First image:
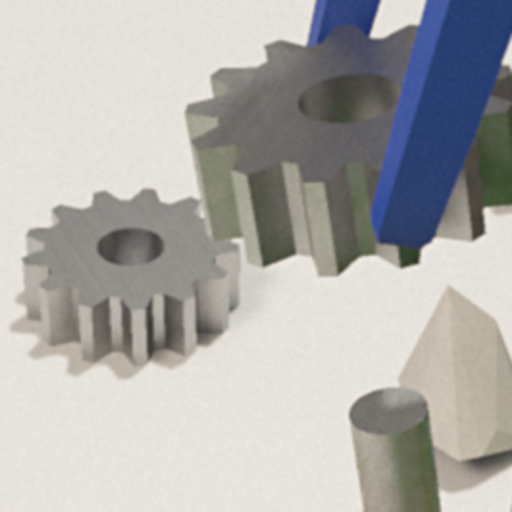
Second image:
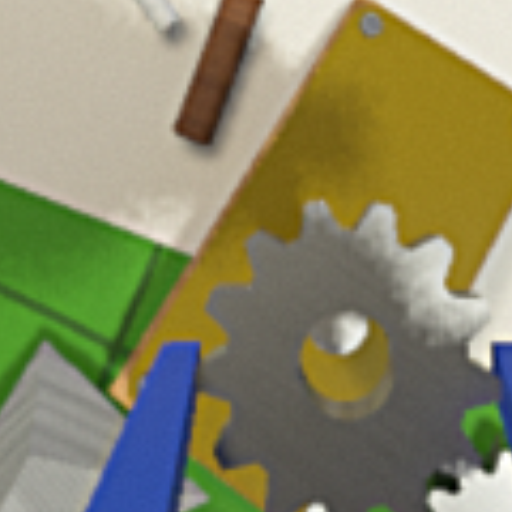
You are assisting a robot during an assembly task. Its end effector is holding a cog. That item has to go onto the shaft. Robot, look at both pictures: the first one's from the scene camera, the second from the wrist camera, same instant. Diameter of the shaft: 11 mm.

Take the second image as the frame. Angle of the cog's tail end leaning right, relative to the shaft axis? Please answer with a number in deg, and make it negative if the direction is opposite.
0
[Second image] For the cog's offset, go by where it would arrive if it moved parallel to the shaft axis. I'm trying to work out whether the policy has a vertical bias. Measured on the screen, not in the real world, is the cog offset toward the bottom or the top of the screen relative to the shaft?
Bottom
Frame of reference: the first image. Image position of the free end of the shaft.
(388,410)
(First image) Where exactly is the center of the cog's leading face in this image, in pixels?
(362,188)
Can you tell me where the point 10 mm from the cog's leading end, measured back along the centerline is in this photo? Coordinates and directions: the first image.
(352,120)
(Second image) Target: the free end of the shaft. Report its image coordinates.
(336,319)
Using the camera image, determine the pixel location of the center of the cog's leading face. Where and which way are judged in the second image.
(343,351)
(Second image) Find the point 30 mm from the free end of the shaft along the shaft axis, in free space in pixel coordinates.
(343,340)
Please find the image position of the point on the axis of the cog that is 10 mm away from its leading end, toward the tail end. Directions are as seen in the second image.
(346,361)
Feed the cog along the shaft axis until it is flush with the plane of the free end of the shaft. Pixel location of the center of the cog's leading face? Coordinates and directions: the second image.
(335,324)
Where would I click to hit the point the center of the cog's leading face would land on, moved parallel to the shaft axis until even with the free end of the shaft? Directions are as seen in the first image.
(393,409)
